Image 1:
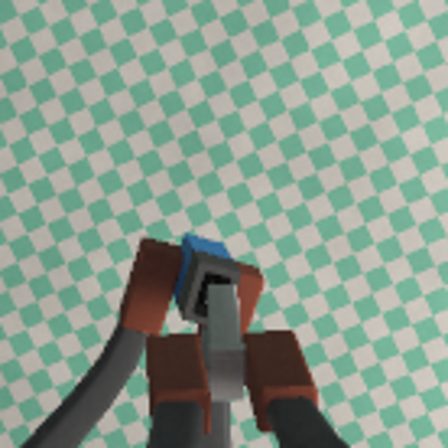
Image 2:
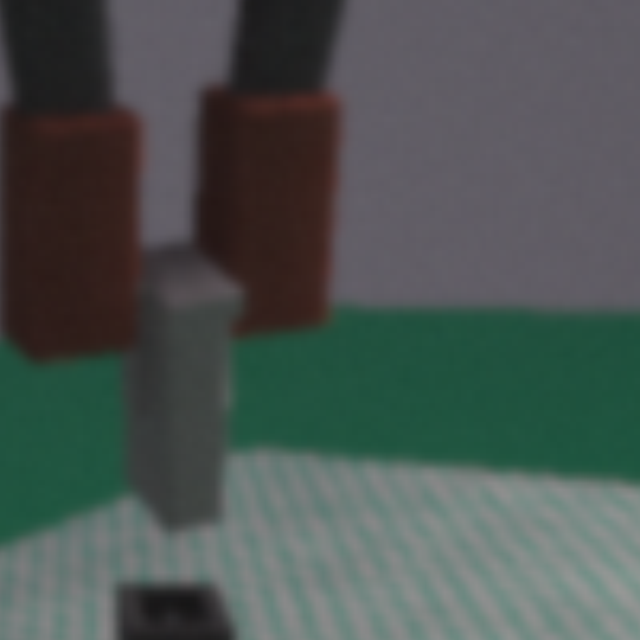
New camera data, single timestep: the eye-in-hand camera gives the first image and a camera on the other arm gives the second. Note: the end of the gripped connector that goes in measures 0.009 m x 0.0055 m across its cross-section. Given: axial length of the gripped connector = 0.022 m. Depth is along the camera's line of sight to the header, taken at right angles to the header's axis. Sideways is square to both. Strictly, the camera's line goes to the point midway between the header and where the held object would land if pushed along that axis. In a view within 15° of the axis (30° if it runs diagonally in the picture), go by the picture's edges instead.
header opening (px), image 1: [212, 296]
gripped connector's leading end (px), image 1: [221, 303]
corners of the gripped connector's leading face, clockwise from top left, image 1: [207, 283], [236, 283], [235, 323], [207, 323]
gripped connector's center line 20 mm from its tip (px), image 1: [226, 369]
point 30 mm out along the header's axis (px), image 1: [240, 350]
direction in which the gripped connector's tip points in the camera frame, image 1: [0.07, -0.43, 0.90]
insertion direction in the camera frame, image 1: [-0.05, -0.16, 0.99]
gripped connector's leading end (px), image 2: [174, 502]
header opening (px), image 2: [173, 604]
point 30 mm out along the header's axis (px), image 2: [180, 255]
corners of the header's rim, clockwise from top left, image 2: [135, 587], [200, 587], [214, 623], [145, 623]
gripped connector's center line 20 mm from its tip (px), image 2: [178, 292]
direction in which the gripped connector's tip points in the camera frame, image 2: [0.05, 0.85, 0.52]
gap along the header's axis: 8.7 mm
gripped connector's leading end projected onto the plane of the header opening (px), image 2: [172, 599]
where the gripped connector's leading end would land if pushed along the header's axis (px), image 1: [214, 289]
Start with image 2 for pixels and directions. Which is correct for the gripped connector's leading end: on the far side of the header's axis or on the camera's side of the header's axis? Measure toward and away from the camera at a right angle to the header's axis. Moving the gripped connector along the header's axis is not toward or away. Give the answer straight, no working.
far side
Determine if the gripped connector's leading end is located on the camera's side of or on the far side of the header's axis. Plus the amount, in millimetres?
far side, 1.4 mm
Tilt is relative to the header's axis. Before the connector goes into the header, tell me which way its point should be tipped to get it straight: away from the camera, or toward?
Toward
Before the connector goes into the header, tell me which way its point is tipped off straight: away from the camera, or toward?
Away
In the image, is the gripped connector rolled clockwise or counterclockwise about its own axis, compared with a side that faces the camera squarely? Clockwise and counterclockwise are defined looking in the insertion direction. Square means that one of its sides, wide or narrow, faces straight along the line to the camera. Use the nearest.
counterclockwise
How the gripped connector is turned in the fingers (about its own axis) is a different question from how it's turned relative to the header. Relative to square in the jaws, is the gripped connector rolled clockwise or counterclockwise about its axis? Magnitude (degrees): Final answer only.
counterclockwise, 0.4 degrees
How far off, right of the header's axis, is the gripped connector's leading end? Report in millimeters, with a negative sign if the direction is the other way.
-0.1
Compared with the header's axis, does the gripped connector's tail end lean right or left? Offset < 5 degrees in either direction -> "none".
none
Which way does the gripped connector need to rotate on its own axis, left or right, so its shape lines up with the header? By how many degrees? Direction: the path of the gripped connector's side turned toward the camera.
left, 18.2 degrees
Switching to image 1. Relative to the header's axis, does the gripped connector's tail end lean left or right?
left
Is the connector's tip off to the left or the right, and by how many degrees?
The right, 13.2°
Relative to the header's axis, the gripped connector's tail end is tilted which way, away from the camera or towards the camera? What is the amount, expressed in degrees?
away, 11.3 degrees
